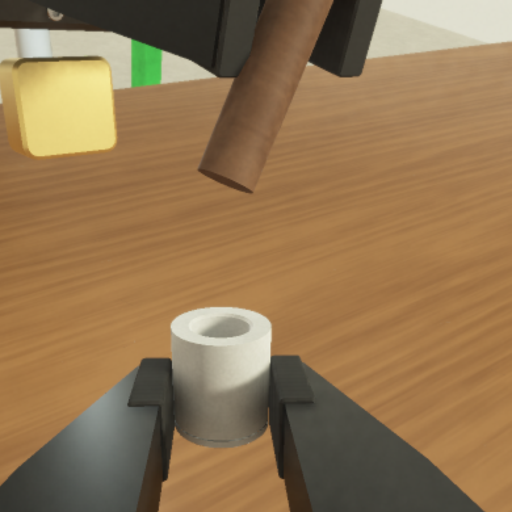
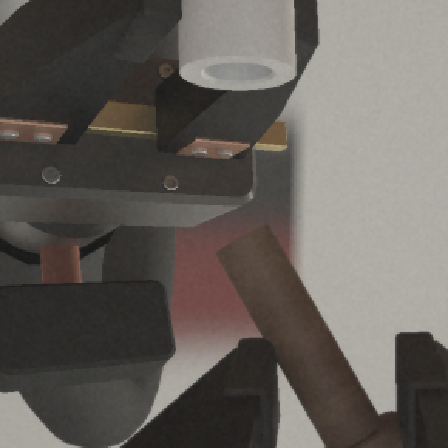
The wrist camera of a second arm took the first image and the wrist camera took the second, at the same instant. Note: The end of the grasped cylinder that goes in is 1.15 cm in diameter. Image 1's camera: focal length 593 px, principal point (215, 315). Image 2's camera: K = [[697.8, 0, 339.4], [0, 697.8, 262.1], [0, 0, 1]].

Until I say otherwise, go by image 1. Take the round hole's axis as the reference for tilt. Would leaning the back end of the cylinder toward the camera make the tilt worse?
No
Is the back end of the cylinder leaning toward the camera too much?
No
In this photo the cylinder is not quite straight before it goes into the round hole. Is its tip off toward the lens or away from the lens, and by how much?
Toward the lens, 16.6°
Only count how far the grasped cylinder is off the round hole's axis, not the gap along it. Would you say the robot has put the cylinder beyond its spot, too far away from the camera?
No
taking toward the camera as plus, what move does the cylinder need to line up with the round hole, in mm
-2.4 mm
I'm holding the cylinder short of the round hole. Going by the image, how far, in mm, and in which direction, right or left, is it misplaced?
0.9 mm, right
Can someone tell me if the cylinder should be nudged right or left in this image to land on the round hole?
It should be nudged left.
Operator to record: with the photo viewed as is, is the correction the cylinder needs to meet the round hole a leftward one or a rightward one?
Leftward
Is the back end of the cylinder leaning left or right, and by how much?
Right, 22.9°
